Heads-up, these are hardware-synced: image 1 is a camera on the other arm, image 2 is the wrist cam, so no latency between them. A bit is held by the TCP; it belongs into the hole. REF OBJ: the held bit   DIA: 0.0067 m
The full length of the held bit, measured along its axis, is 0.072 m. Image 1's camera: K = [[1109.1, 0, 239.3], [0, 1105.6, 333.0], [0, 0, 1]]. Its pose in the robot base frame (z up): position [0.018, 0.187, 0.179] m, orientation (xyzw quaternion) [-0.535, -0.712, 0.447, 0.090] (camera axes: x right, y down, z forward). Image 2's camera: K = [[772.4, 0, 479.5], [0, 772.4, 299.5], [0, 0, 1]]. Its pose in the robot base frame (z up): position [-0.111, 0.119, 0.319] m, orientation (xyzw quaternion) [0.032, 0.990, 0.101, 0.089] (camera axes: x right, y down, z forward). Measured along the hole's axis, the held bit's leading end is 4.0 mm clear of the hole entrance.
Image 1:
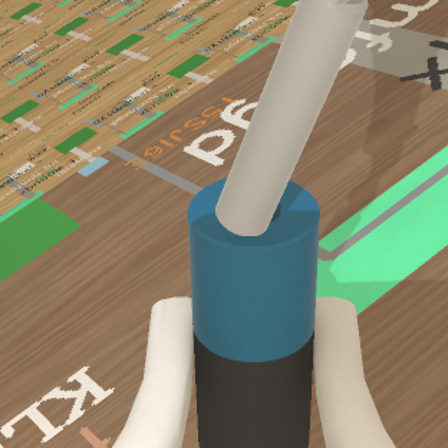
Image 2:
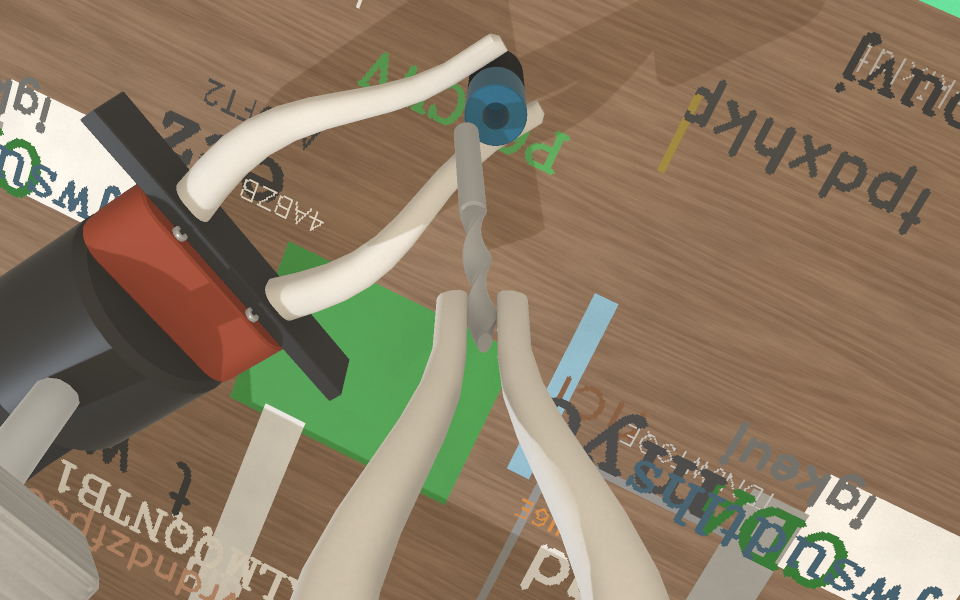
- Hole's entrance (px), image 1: [253, 208]
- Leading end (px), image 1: [240, 220]
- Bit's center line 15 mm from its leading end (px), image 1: [281, 123]
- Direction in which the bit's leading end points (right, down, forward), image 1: [-0.31, 0.65, 0.69]
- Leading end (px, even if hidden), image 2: [466, 131]
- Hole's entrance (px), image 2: [495, 116]
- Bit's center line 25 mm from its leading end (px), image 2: [471, 192]
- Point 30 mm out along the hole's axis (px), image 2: [495, 154]
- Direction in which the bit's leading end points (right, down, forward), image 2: [-0.07, -0.75, 0.65]
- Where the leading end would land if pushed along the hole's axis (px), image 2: [466, 126]
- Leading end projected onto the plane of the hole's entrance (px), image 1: [240, 247]

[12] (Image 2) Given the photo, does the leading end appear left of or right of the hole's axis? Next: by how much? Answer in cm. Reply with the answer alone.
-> 0.77 cm left

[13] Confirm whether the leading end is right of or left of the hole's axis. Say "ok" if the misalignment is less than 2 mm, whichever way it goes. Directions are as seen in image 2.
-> Left

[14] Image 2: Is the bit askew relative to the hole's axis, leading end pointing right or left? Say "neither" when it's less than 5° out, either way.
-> Left

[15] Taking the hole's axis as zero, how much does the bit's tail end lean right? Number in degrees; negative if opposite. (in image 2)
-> +6

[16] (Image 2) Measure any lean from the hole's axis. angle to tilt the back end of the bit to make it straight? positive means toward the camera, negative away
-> +18°

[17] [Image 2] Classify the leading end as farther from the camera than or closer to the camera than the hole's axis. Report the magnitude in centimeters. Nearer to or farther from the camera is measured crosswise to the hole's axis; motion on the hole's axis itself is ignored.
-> 0.35 cm farther

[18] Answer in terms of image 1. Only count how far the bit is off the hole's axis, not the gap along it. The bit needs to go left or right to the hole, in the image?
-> Right

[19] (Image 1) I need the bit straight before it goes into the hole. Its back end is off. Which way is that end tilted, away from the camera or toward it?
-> Toward the camera.
